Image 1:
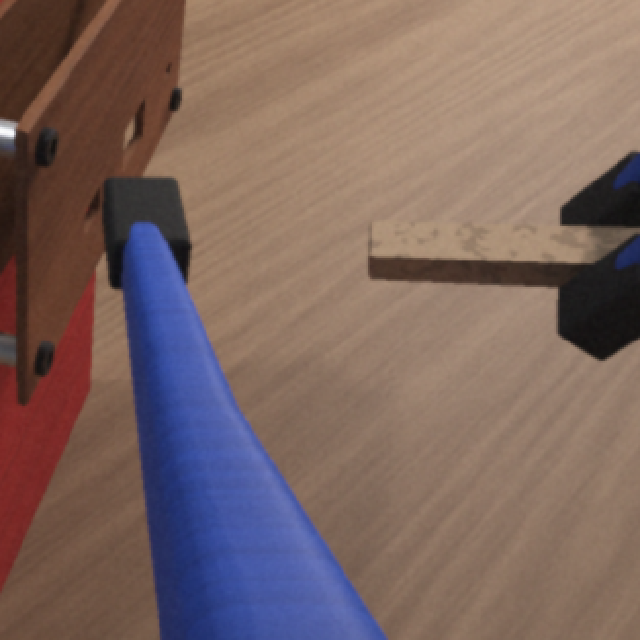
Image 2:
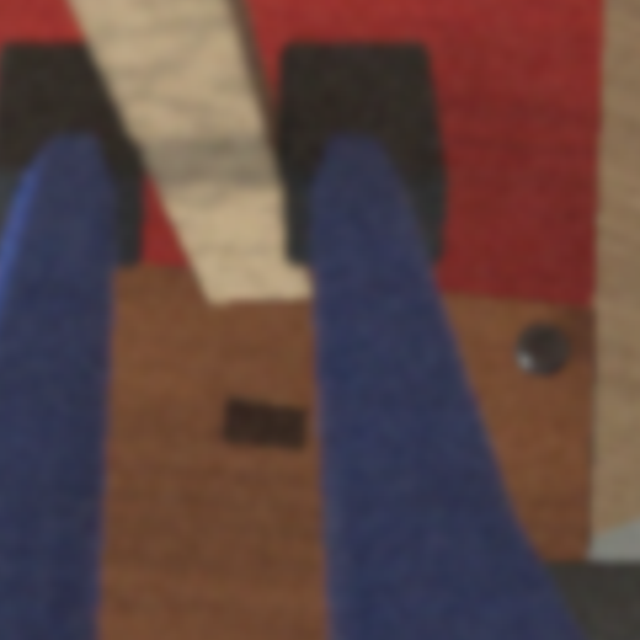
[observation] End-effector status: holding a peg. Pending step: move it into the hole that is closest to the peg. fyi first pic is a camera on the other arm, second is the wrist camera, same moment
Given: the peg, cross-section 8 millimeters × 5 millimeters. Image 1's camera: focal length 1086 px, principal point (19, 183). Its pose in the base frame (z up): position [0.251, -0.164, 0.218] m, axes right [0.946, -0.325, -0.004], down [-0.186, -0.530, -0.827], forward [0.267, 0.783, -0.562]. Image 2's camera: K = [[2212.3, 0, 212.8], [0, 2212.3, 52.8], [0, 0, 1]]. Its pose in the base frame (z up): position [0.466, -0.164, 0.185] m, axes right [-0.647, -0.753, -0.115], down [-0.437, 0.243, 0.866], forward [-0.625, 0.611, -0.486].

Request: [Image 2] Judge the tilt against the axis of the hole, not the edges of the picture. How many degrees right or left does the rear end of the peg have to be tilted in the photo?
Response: 5.2° right.

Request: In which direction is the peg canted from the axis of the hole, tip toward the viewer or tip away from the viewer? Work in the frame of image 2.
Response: Away

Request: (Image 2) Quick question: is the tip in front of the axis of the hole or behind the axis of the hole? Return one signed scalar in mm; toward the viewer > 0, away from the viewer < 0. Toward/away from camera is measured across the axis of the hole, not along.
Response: 3.5

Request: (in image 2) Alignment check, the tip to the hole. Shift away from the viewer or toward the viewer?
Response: Away
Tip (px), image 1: (368, 250)
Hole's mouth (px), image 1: (92, 210)
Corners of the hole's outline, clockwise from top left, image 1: (100, 185), (99, 210), (84, 236), (85, 211)
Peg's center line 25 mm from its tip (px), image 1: (546, 256)
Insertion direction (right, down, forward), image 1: [-0.94, -0.19, 0.29]
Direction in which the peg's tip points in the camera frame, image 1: [-0.95, -0.02, 0.32]
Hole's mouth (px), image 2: (265, 422)
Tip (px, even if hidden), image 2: (260, 269)
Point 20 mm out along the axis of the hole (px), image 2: (264, 345)
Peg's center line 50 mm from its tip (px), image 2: (181, 50)
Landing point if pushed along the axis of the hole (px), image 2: (262, 456)
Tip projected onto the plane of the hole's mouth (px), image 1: (93, 194)

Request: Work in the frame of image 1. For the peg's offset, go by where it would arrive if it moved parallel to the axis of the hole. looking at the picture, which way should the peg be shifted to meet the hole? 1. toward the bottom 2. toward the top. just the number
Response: 1

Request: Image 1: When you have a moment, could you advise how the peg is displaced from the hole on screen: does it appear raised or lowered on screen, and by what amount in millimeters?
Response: Raised, 2.8 mm
